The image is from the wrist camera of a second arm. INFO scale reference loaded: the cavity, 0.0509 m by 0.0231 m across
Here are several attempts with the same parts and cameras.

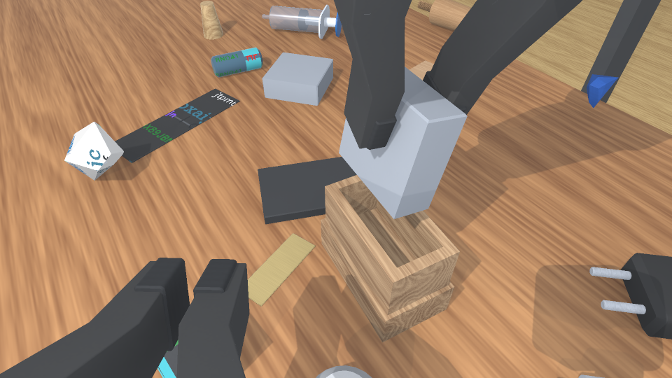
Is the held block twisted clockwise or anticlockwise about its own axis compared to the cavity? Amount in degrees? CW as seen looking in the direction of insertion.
1 deg anticlockwise
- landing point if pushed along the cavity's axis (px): (378, 201)

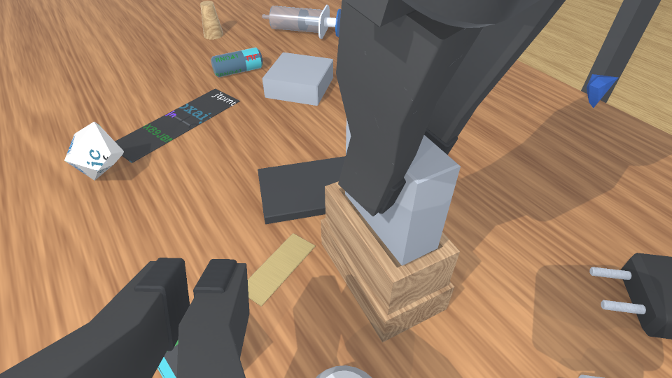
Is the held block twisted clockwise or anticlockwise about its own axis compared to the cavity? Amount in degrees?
2 deg anticlockwise
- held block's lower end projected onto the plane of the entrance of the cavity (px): (387, 223)

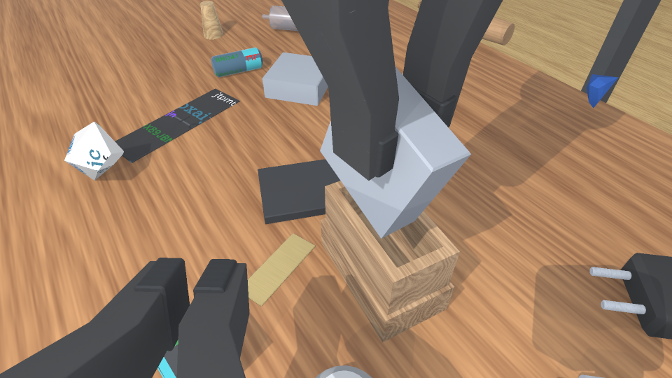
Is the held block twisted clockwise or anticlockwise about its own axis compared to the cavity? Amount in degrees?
7 deg anticlockwise
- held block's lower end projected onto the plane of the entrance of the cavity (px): (363, 217)

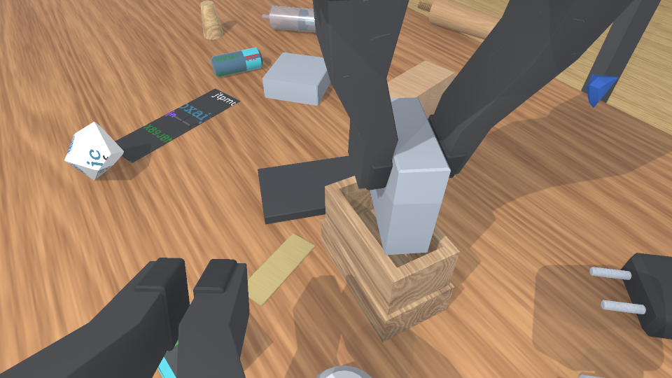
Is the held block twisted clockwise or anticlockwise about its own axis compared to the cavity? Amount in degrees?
22 deg clockwise
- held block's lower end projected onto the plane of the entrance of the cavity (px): (394, 214)

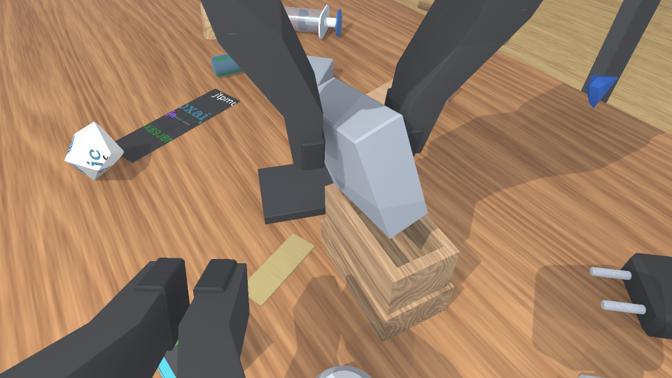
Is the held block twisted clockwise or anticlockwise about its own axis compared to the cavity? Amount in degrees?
2 deg anticlockwise
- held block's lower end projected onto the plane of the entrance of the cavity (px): (374, 222)

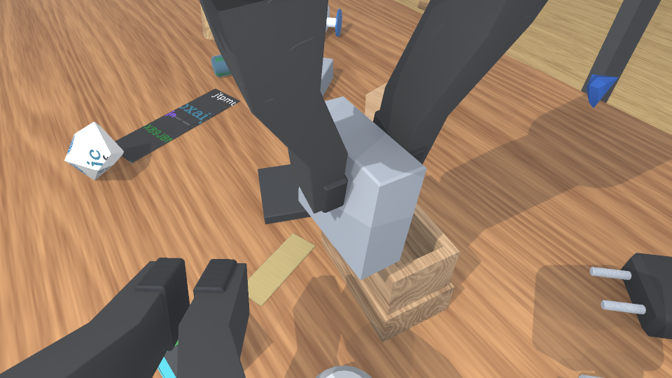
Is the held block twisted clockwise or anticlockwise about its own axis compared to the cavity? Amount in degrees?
5 deg anticlockwise
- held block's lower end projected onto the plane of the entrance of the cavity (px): (345, 249)

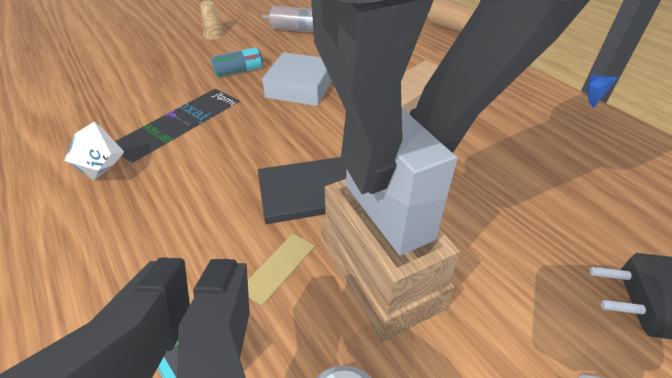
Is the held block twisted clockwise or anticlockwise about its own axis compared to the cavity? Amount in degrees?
0 deg
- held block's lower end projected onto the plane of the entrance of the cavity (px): (387, 215)

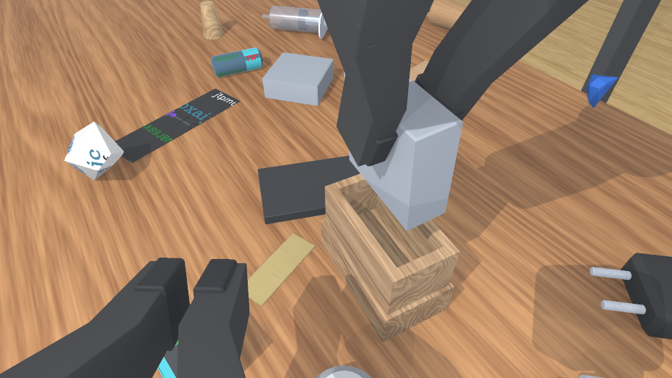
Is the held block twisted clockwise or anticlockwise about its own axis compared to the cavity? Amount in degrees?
0 deg
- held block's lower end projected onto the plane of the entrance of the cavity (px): (390, 214)
